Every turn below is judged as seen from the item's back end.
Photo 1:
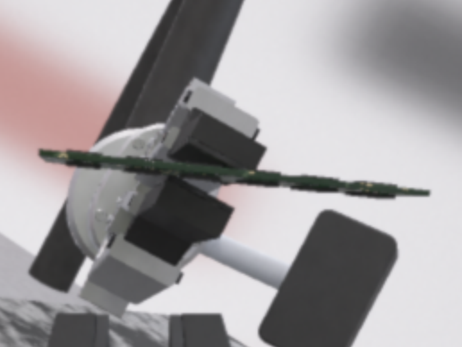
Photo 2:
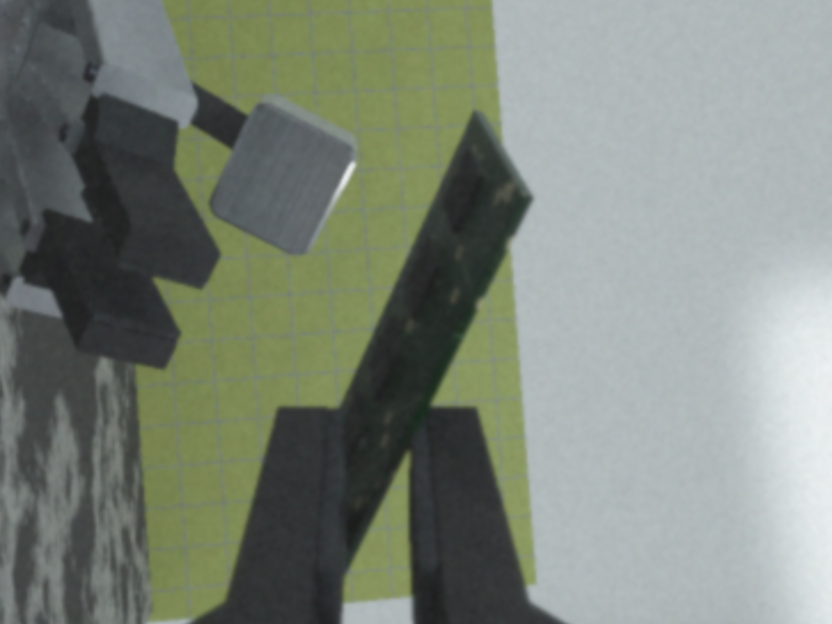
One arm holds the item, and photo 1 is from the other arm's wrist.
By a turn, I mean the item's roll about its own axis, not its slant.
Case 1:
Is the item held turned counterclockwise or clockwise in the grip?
clockwise
